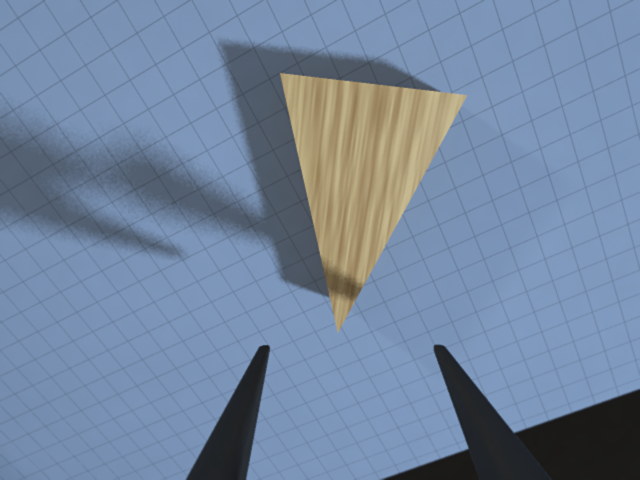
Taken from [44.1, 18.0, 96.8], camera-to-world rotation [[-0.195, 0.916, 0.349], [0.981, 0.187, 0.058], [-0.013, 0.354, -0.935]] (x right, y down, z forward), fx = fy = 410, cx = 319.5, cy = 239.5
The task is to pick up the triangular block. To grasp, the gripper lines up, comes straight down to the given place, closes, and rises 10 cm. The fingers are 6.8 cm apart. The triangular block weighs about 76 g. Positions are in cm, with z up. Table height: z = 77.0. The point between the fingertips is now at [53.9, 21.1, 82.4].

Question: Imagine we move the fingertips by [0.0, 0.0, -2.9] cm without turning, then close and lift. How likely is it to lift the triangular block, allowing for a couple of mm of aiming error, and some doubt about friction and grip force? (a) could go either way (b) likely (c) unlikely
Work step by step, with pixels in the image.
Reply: Open fingertips: [276, 311] and [418, 311]
Their height above the table: 2.5 cm
Way in: clear.
The fingers overlap it by 0.7 cm from their tips.
Width at the pads: 0.5 cm
Once gripped, the pads press on it about 20° from head-on.
Weight: about 76 g
Center of mass: [357, 172], 6.6 cm horizontally from the middle of where it's gripped
The pads can hold that.
Answer: b
